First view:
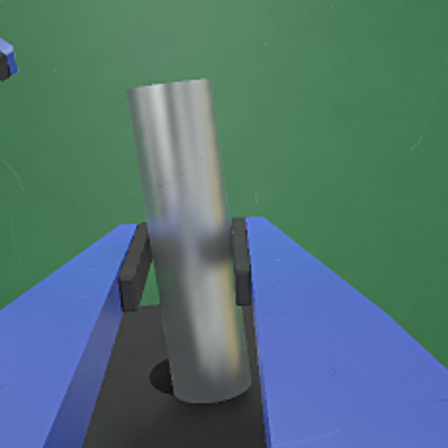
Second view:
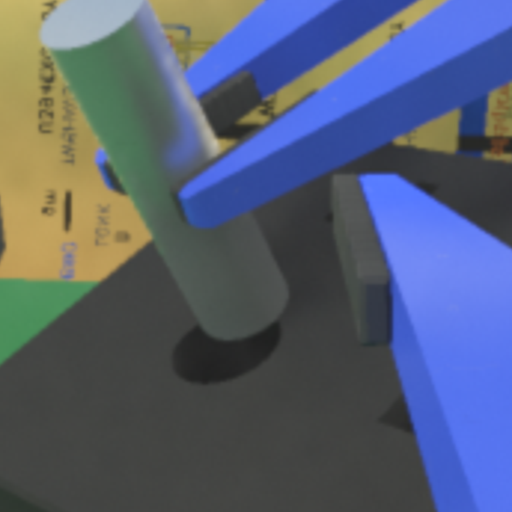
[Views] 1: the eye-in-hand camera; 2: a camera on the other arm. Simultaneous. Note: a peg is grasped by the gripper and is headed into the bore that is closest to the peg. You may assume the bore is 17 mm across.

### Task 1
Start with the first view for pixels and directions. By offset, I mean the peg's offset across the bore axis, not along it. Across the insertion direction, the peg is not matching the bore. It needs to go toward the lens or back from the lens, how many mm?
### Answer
Back from the lens, 7 mm.
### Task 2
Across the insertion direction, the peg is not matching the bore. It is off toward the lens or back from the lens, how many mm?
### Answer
Toward the lens, 7 mm.
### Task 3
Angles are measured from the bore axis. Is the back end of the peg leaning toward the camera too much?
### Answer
No
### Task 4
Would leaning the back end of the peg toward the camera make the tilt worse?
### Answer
No
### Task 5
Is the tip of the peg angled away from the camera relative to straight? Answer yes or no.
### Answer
no
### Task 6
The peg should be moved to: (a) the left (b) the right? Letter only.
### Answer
a
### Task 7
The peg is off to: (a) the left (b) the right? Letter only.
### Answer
b
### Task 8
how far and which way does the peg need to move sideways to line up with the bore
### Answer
3 mm left
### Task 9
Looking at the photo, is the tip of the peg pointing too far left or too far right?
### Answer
It's pointing too far right.
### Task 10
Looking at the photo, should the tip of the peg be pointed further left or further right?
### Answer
It should be pointed further left.
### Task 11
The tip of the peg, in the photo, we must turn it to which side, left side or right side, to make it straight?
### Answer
left
